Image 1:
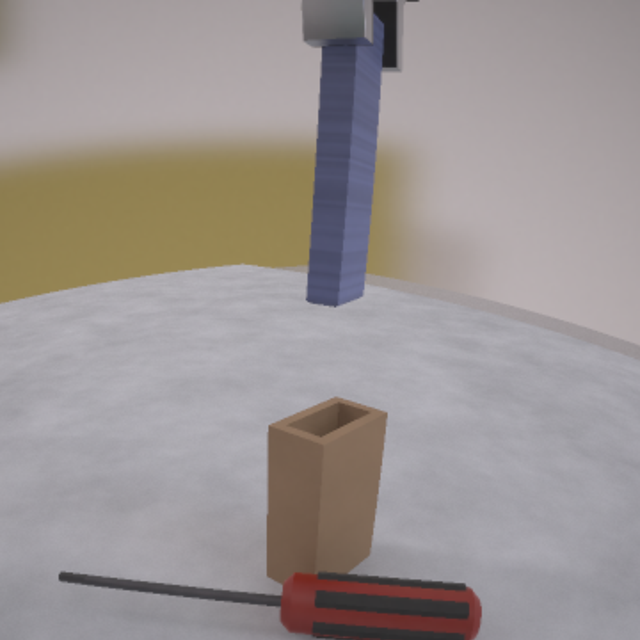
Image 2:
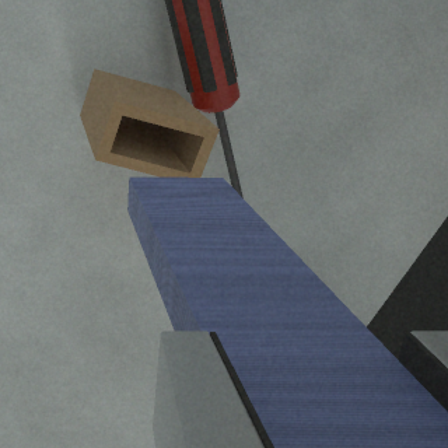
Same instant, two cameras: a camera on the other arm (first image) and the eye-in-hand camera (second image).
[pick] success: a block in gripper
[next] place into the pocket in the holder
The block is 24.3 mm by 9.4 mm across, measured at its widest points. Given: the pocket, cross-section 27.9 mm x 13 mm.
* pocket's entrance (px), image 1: [330, 418]
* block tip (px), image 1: [336, 300]
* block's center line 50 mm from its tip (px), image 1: [349, 134]
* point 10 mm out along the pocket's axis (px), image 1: [332, 388]
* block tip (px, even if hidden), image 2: [174, 193]
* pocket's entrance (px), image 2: [156, 144]
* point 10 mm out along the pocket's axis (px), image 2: [164, 154]
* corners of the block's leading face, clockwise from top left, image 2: [131, 179], [218, 179], [215, 207], [130, 206]
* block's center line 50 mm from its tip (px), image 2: [239, 293]
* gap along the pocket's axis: 36.7 mm
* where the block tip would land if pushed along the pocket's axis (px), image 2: [146, 149]
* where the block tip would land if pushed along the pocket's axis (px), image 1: [330, 413]

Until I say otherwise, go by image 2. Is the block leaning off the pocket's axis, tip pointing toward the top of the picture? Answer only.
no

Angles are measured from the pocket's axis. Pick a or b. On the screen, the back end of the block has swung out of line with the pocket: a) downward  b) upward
b

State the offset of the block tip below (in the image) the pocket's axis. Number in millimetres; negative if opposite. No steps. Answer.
1.4

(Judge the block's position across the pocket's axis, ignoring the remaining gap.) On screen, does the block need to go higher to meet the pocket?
Yes

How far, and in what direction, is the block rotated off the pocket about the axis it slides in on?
15.2 degrees counterclockwise

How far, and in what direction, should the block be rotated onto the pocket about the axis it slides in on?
15.2 degrees clockwise

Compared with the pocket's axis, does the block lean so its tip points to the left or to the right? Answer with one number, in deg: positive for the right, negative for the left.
1.3
